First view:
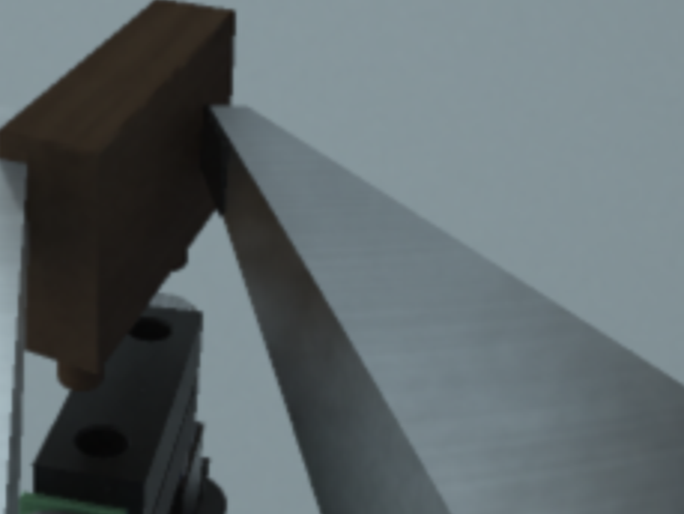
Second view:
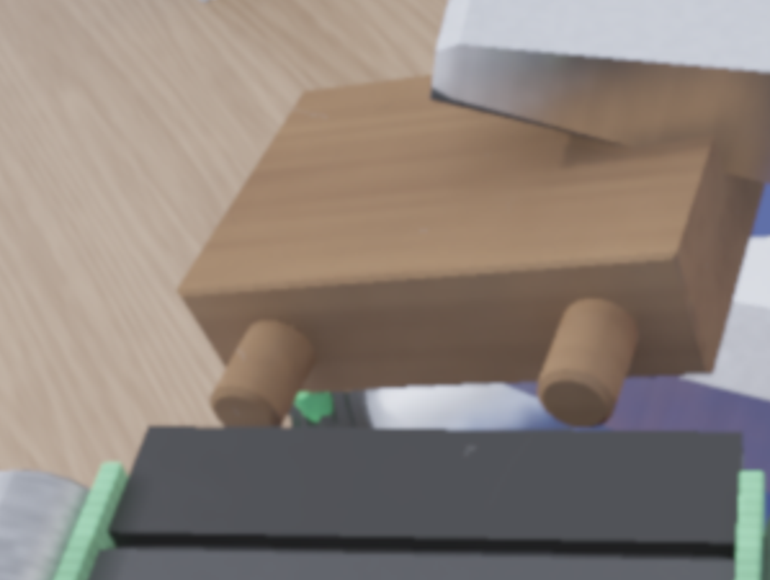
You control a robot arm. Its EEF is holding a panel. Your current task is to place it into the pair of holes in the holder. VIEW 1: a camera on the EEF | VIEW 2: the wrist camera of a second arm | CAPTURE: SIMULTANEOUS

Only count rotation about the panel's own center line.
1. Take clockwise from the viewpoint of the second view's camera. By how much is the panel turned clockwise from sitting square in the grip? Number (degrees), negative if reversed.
-28
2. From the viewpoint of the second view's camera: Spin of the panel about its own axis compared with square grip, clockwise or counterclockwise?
Counterclockwise
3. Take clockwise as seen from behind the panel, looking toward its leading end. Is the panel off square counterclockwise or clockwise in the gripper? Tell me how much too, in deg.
28° clockwise
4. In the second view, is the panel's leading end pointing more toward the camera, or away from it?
Toward
